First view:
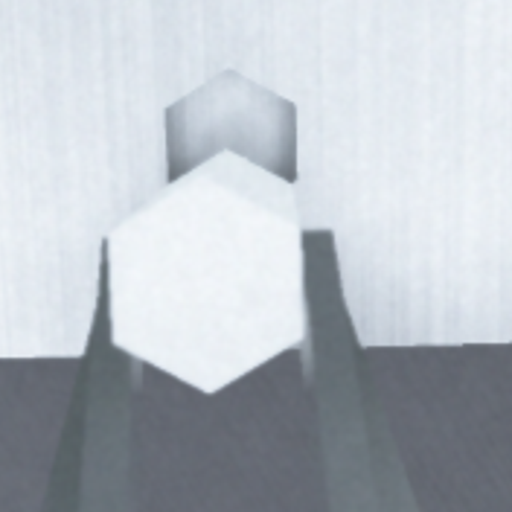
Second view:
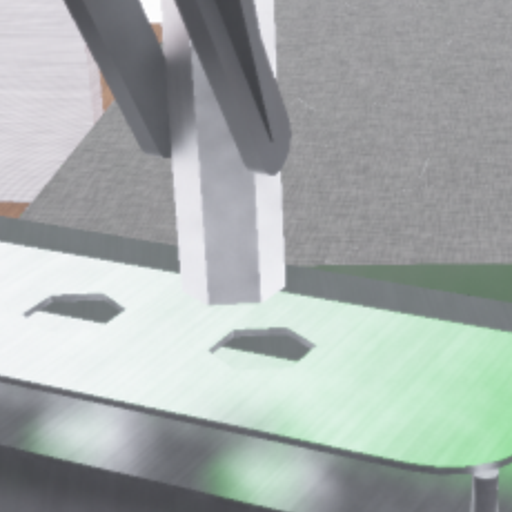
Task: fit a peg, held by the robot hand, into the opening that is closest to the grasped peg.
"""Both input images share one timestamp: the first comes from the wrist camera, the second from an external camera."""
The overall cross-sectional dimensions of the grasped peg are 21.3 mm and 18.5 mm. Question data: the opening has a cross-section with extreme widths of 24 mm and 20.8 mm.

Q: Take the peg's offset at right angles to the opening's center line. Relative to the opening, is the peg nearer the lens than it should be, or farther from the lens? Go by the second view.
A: Nearer

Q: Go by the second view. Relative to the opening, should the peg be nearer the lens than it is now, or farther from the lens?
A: Farther

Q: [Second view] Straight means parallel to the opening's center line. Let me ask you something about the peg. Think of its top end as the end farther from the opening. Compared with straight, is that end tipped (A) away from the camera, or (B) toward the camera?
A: A

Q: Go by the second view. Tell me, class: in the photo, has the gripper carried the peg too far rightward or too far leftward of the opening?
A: It has carried it too far leftward.

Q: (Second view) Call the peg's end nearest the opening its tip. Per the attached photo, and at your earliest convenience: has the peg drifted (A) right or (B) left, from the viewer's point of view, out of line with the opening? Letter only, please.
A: B

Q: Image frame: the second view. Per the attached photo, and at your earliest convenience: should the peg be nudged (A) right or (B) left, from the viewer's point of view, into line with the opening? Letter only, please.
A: A
